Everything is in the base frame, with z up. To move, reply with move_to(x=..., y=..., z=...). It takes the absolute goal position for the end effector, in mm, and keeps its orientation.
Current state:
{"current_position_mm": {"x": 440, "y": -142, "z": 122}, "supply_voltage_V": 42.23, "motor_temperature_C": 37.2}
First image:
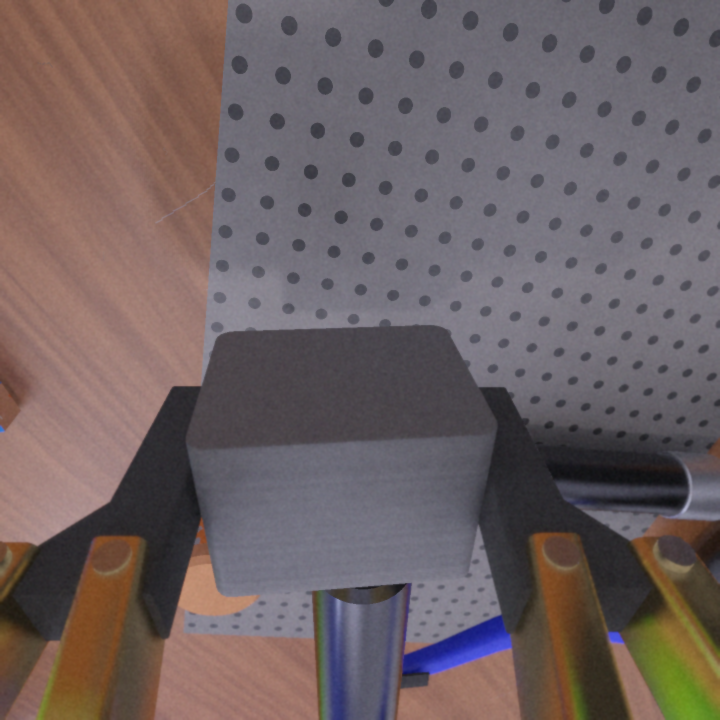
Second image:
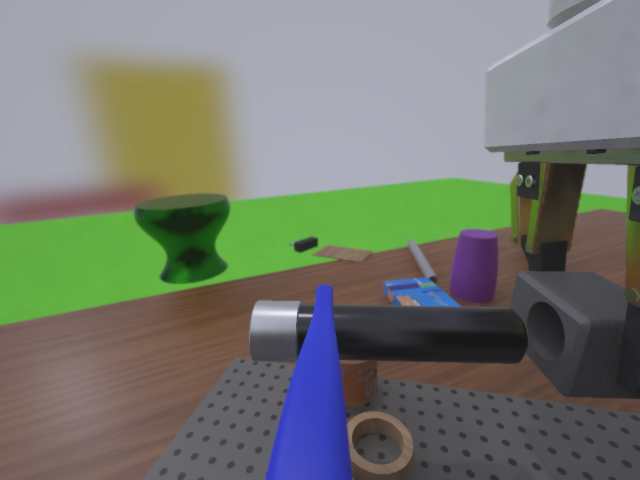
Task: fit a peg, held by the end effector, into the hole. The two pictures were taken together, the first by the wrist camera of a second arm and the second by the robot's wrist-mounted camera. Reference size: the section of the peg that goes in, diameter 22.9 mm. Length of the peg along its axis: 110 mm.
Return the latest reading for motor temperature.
37.2 C
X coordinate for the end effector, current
440
